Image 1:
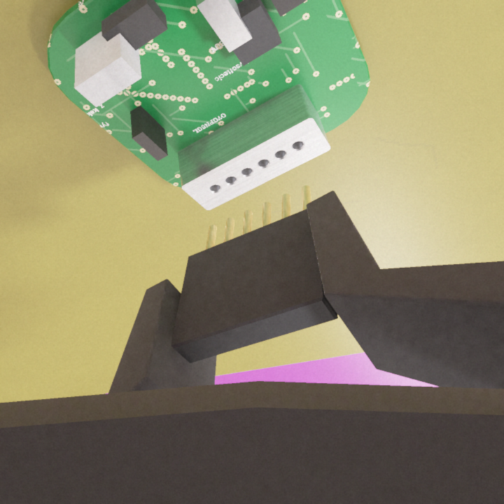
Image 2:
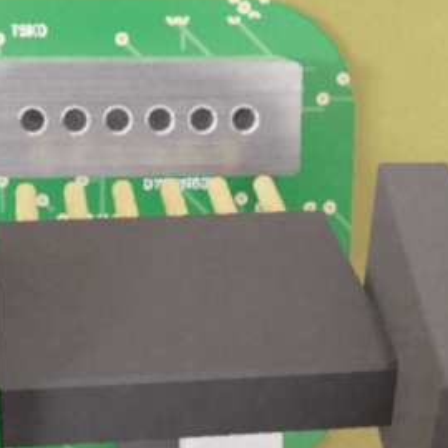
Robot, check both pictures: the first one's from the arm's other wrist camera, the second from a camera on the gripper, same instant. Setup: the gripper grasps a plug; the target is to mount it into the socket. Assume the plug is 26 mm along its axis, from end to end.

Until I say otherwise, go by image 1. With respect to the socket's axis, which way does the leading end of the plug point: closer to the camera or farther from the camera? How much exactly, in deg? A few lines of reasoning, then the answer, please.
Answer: If it were straight, the plug would be seen about 53° from end-on
It's seen about 38° from end-on
Its back end leans 53 - 38 = 15° closer to the camera, so its leading end points farther from the camera
=> 15 deg farther
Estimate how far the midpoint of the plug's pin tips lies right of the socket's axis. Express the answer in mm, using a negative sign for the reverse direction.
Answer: -1.3
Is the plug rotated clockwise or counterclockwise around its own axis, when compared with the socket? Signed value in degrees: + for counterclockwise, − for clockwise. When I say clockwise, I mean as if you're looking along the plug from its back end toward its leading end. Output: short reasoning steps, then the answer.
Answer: Across its leading end, its midline runs from (210, 228) to (308, 187)
Matched to the socket, that would run from (210, 228) to (308, 187)
So it's rolled about 0°
=> 0
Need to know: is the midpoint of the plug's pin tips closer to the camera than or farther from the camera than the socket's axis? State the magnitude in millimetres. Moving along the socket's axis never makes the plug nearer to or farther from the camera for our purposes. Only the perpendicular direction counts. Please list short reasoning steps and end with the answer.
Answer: Leading end at (257, 209), socket at (255, 168)
Gap along the axis ≈ 11.8 mm
Pushed straight in, it lands at (245, 157)
Its miss has a component of 13.1 px closer to the camera
Scale that way ≈ 3.8 px/mm
Offset = 13.1 / 3.8 = 3.4 mm
=> 3.4 mm closer
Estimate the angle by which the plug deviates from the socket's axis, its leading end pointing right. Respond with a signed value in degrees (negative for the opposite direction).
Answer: +10
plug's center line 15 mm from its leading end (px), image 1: (253, 274)
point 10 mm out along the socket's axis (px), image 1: (265, 210)
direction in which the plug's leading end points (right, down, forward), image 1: [0.05, -0.69, 0.72]
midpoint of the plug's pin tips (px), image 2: (145, 188)
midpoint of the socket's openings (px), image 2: (138, 120)
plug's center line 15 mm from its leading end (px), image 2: (174, 301)
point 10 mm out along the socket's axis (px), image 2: (144, 135)
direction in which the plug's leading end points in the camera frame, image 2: [-0.12, -0.48, 0.87]
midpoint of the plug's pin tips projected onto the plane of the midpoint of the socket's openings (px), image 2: (139, 164)
